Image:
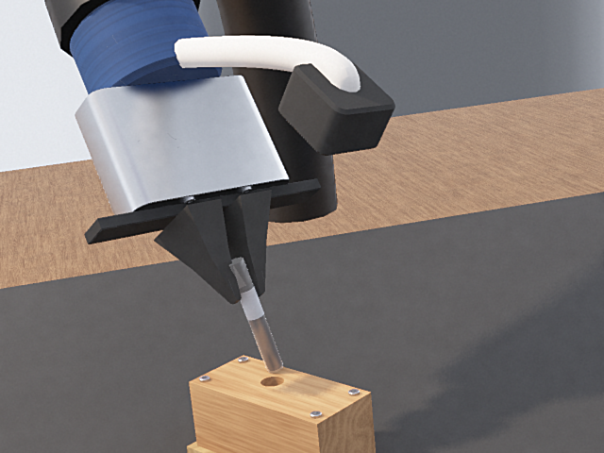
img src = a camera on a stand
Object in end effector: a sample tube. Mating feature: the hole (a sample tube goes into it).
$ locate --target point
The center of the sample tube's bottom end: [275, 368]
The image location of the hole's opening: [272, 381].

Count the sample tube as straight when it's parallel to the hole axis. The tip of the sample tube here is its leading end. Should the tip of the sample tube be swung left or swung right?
It should be swung left.
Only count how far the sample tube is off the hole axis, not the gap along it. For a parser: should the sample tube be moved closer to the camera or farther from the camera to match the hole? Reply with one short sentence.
It should be moved closer to the camera.
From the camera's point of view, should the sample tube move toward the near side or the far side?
Toward the near side.
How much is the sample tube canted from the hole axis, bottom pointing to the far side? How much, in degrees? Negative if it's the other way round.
0.5
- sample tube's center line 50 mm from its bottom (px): [241, 278]
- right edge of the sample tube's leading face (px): [283, 366]
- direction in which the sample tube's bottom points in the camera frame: [0.32, 0.90, 0.29]
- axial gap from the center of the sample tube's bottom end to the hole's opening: 1.1 mm
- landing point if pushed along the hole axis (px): [276, 370]
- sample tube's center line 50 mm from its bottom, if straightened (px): [265, 272]
